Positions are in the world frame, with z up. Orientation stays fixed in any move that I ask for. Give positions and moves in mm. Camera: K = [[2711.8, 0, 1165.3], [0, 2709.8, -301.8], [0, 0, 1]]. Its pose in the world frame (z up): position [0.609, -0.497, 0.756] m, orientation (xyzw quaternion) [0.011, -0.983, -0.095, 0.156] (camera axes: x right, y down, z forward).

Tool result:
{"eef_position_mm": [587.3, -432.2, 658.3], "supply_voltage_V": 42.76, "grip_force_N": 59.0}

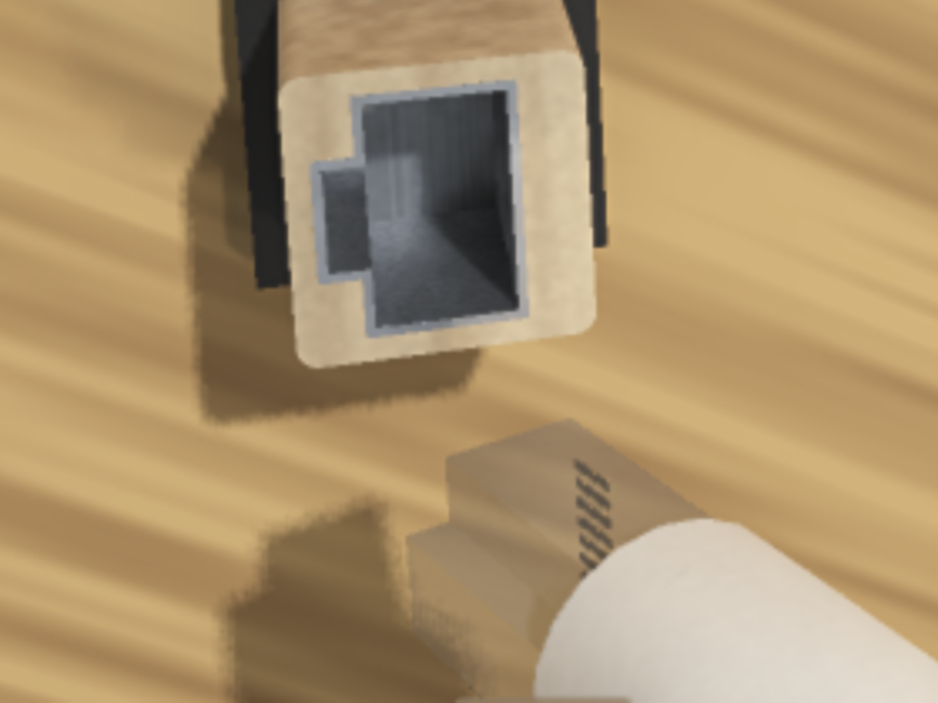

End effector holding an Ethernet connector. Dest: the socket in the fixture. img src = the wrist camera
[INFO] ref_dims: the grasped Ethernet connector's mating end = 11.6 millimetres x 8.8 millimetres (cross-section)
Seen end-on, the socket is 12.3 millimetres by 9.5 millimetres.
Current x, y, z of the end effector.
[587.3, -432.2, 658.3]
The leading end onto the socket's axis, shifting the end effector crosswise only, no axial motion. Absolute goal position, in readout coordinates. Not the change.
[590.1, -445.0, 658.3]
